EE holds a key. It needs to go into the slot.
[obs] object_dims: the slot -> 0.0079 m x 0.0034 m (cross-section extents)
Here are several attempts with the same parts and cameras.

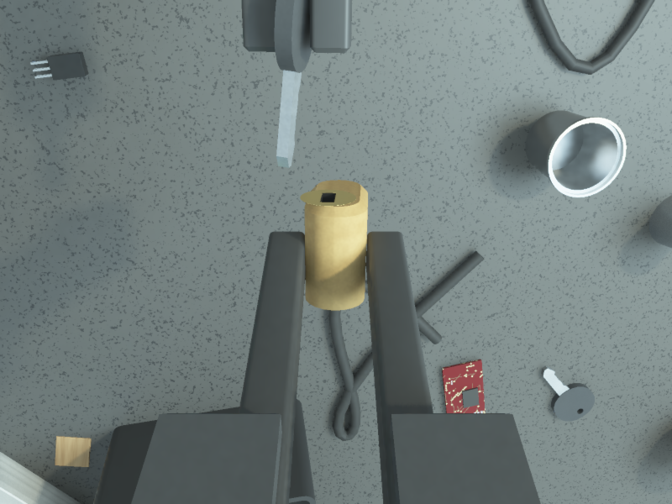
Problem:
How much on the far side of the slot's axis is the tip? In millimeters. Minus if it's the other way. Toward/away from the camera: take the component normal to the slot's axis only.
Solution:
7.3
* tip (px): (284, 166)
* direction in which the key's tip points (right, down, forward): [-0.12, 0.92, 0.38]

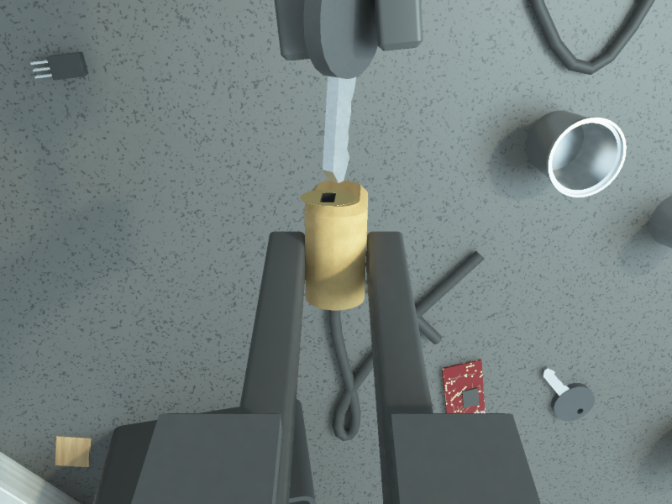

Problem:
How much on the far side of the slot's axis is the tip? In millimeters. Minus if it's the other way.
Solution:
-6.4
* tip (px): (335, 180)
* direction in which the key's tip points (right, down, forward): [-0.06, 0.91, 0.40]

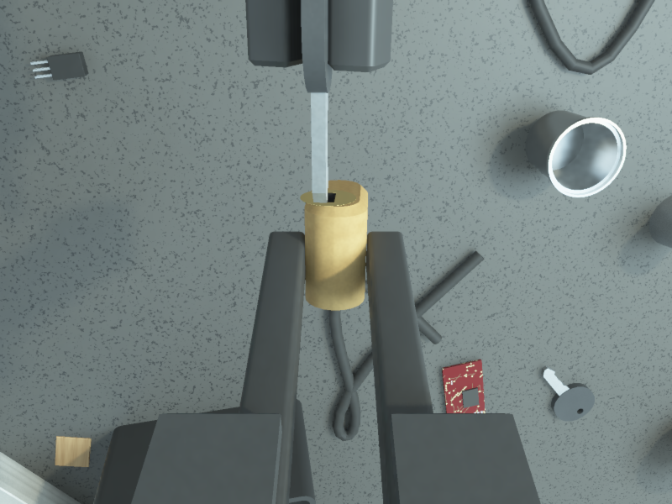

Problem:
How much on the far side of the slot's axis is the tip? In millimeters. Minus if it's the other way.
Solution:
-17.5
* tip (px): (320, 200)
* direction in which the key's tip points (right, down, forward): [0.00, 0.89, 0.45]

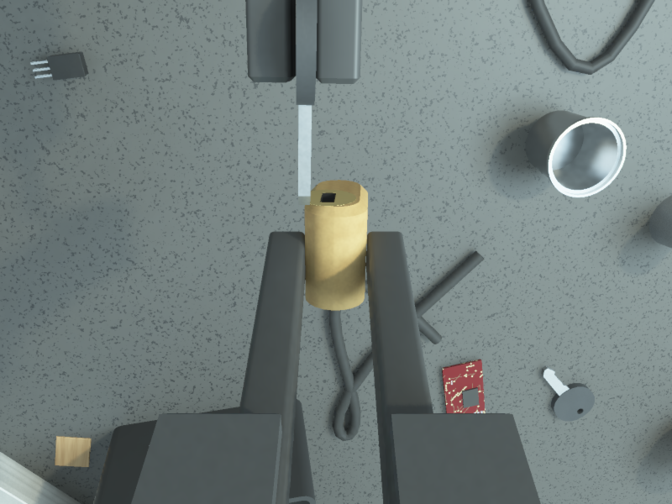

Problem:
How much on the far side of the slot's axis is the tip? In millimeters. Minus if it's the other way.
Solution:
-6.0
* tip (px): (303, 203)
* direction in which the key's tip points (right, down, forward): [-0.03, 0.91, 0.41]

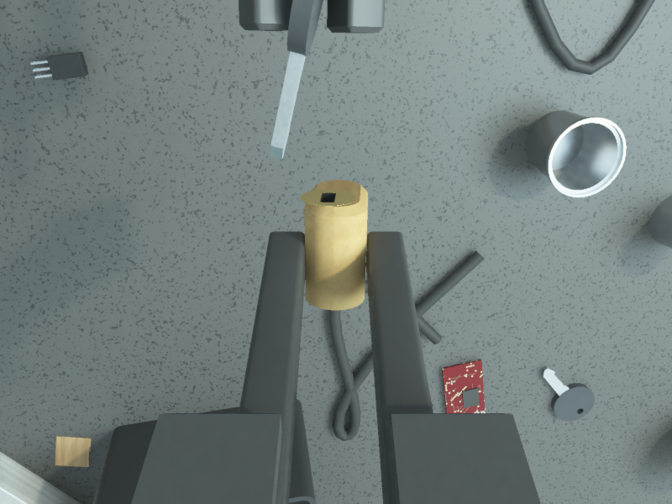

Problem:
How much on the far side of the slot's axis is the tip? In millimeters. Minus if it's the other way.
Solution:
-5.0
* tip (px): (276, 156)
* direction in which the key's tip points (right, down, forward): [-0.24, 0.89, 0.38]

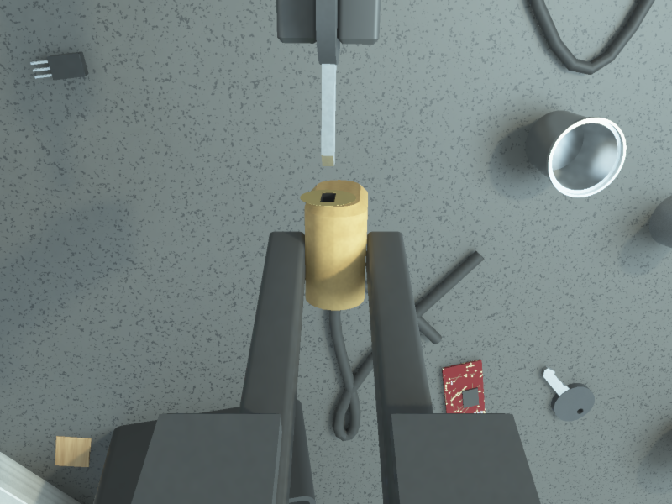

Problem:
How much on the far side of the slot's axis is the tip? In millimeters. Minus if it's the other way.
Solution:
0.0
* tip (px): (328, 165)
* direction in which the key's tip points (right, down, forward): [-0.01, 0.93, 0.38]

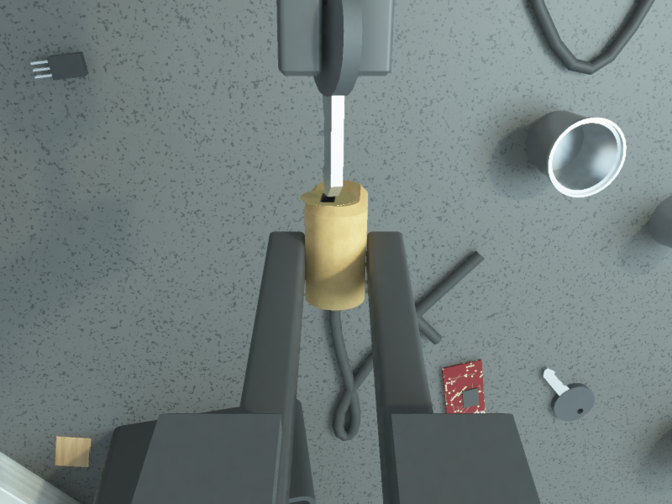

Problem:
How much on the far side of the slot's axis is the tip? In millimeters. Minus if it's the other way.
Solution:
-3.7
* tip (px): (331, 195)
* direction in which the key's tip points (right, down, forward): [-0.01, 0.93, 0.38]

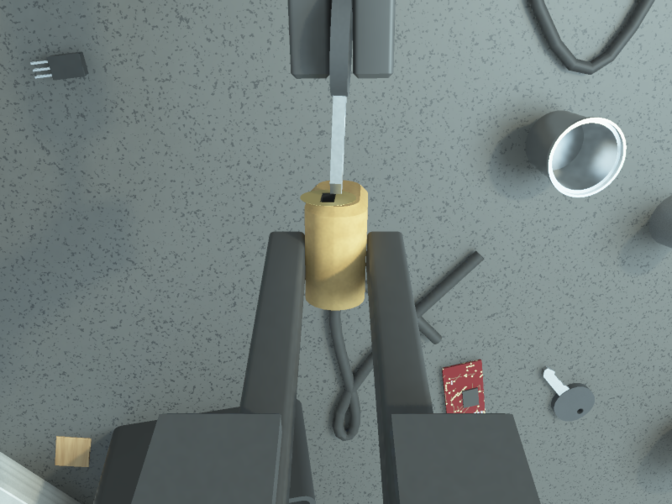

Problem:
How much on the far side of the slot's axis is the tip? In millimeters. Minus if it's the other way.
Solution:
0.9
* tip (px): (336, 192)
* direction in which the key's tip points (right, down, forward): [-0.04, 0.94, 0.34]
